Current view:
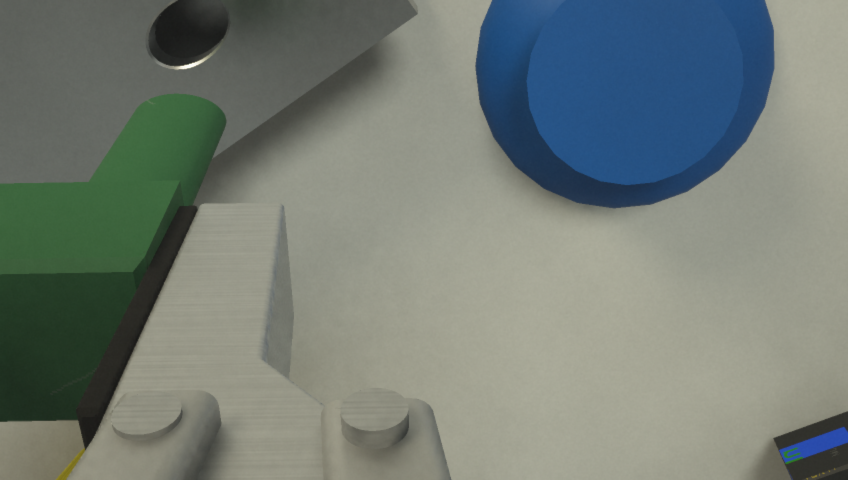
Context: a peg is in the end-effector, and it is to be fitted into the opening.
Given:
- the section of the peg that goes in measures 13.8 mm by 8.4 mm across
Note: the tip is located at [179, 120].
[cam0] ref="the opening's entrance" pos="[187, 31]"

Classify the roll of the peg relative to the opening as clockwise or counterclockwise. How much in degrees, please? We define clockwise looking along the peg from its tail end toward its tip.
Clockwise, 34.5°

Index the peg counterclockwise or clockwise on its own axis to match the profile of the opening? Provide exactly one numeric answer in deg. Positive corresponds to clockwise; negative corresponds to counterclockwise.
-34.5

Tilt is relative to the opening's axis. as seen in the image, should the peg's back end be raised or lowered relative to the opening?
it should be raised.

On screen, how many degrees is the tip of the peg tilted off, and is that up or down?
2.0°, up

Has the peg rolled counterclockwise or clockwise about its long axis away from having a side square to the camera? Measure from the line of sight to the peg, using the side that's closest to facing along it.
Counterclockwise

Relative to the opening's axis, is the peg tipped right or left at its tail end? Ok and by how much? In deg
Right, 0.2°

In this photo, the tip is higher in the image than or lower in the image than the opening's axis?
Lower

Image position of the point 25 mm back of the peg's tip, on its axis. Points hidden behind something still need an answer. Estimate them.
[138, 198]

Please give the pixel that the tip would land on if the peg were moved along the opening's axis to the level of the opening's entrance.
[213, 64]

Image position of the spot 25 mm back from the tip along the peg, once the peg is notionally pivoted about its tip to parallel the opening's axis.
[136, 192]

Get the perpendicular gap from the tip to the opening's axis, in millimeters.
7 mm
